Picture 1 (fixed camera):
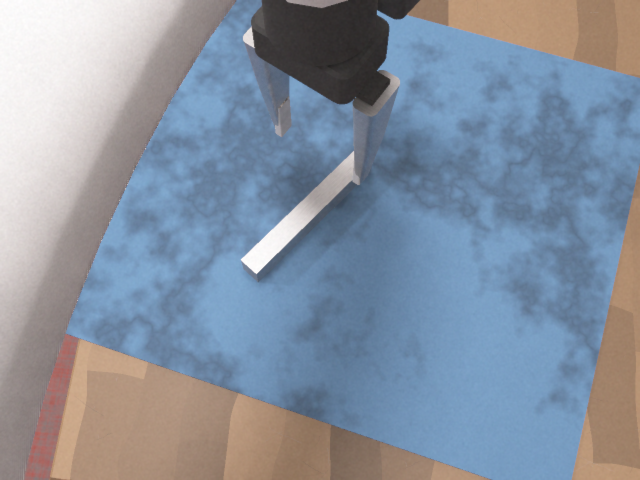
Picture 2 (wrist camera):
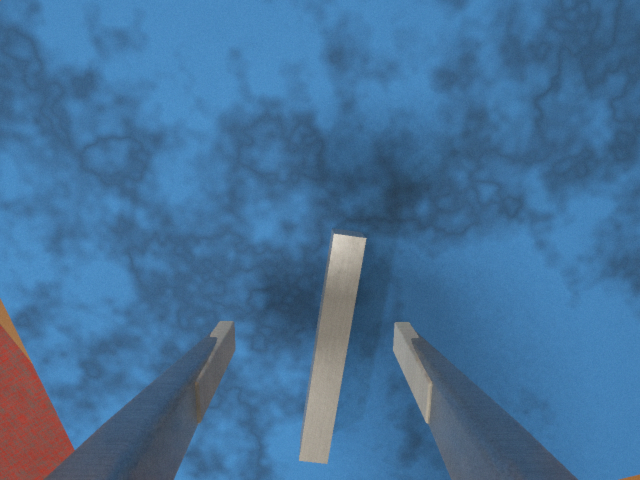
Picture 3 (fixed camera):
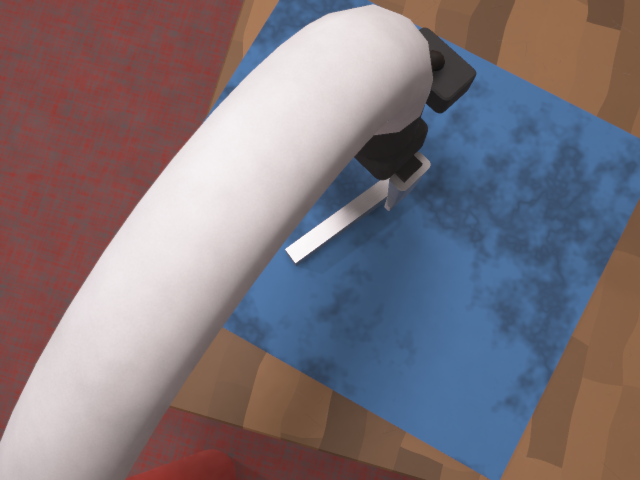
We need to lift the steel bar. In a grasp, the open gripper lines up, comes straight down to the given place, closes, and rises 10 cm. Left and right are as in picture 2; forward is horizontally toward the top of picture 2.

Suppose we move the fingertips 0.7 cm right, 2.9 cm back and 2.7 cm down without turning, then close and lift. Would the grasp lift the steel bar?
No.

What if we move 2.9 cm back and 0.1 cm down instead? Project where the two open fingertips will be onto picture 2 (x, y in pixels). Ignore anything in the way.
[239, 397] and [390, 398]

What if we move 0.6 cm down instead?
[238, 329] and [390, 330]
